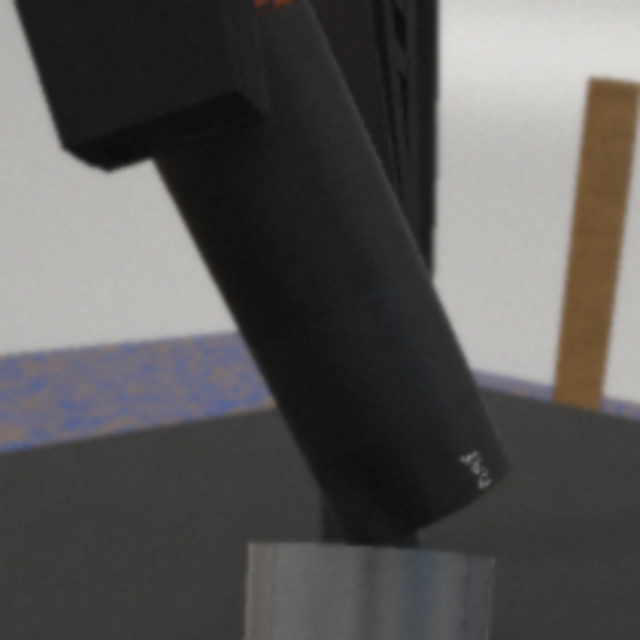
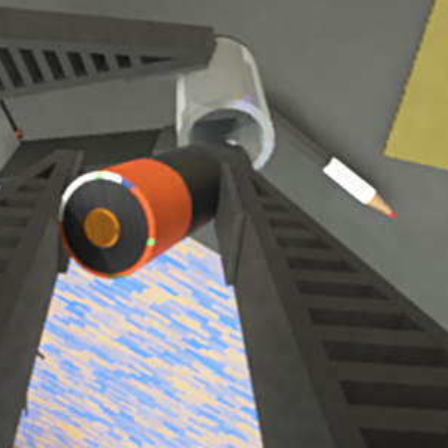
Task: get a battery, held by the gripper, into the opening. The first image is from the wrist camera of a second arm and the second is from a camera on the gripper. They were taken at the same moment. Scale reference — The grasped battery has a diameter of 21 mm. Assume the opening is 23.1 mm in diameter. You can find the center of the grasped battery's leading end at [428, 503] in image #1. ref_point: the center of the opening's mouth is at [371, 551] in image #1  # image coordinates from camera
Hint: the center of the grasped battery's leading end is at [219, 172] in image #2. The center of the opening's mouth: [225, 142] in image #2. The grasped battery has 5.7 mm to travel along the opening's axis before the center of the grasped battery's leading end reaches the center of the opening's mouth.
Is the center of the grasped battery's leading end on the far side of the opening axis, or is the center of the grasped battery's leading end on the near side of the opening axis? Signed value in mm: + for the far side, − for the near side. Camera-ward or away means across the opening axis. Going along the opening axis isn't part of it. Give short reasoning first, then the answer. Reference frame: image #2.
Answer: Image #2: leading end at [219, 172], opening at [225, 142]
Image #1: leading end at [428, 503], opening at [371, 551]
Let g be the gap along the axis, d the offset away from image #2's camera, and s the offset to the right in image #2
s ≈ -2.8 mm
In image #2 it looks 8.5 mm out along the axis: 0.54 g + 0.84 d + 0.01 s = 8.5
In image #1 it looks 5.8 mm out along the axis: 1.0 g - 0.03 s = 5.8
Solving: g = 5.7 mm, d = 6.5 mm
Answer: +6.5
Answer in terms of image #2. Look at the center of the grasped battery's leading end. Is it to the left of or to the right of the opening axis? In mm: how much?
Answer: 2.8 mm left
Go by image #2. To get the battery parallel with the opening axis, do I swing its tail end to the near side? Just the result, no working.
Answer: no
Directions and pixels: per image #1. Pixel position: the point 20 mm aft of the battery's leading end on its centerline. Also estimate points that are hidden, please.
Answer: [350, 338]
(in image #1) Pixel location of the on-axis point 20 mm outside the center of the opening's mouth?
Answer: [381, 377]
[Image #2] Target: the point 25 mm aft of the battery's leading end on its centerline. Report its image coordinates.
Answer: [189, 186]
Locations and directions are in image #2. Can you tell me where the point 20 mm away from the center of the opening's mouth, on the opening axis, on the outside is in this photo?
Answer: [231, 181]
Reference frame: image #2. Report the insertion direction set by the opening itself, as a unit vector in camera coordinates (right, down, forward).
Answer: [0.00, -0.56, 0.83]
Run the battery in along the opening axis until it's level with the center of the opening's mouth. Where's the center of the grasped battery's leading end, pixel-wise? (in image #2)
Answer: [218, 161]
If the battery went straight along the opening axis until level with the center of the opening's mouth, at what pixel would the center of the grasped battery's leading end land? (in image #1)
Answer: [425, 553]
